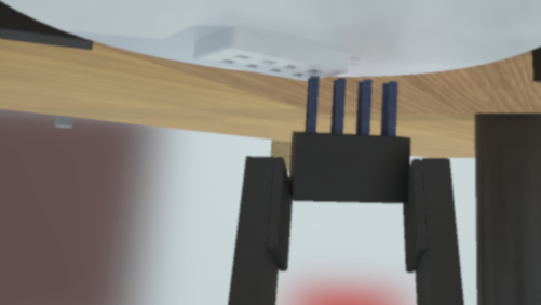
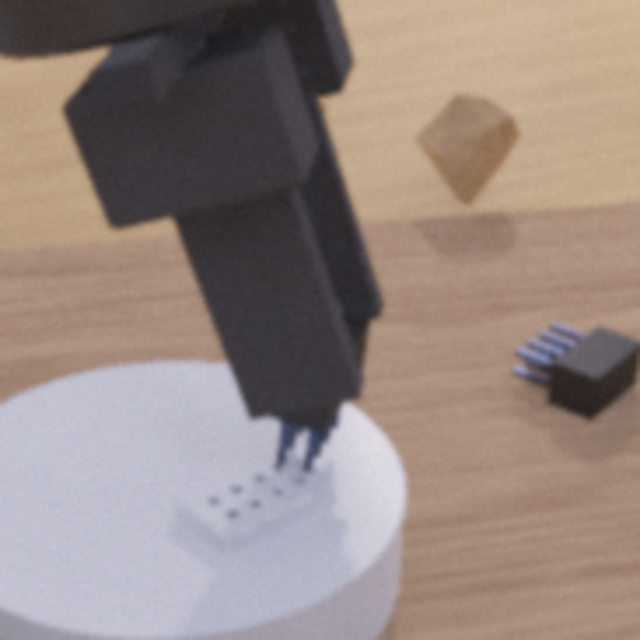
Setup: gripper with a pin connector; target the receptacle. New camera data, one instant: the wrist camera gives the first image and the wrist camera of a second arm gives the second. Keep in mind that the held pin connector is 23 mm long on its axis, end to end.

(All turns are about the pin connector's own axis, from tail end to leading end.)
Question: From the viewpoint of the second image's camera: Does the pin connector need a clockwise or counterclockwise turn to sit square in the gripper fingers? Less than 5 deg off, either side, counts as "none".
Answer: counterclockwise
